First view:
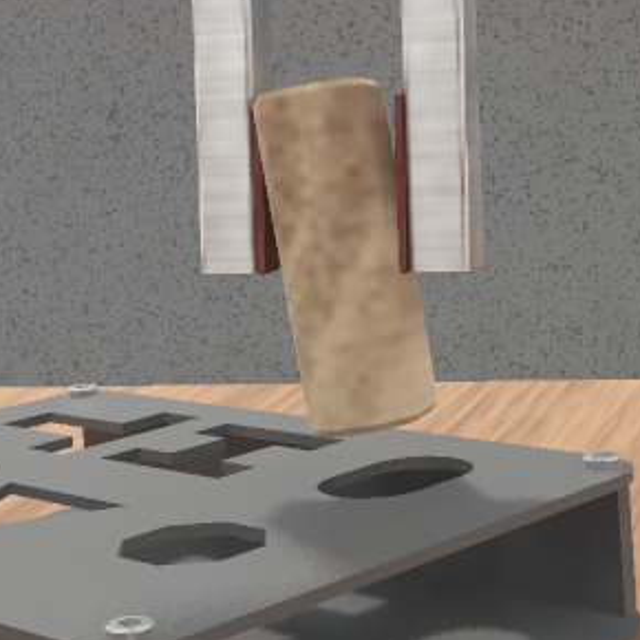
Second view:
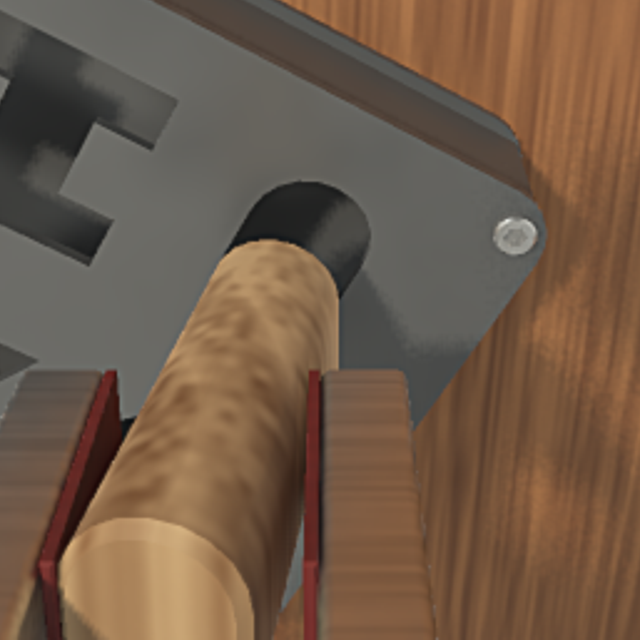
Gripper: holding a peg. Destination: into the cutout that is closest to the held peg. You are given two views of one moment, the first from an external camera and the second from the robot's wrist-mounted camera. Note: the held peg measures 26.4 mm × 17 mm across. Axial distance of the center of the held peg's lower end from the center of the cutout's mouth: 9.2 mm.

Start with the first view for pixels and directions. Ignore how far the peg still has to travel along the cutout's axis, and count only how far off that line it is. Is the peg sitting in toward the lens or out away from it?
in
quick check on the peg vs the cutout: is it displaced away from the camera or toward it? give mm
toward the camera, 3.4 mm
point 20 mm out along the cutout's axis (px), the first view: (386, 345)
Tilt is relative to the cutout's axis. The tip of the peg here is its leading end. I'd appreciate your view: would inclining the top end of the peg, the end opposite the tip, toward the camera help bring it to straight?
Yes
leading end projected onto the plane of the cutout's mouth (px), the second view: (281, 286)
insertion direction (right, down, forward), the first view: [0.08, 0.99, 0.08]
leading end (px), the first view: (376, 422)
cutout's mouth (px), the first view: (396, 476)
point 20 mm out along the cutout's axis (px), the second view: (280, 355)
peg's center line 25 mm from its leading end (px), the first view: (346, 257)
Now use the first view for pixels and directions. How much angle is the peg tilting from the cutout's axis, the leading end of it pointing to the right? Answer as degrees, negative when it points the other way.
6
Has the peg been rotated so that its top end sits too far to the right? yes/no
no
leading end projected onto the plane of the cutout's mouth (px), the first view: (381, 482)
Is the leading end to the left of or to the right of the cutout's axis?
left
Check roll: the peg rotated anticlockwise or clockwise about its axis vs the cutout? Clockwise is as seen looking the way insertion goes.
anticlockwise
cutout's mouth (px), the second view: (290, 263)
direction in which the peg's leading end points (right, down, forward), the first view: [0.18, 0.98, -0.03]
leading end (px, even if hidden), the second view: (276, 326)
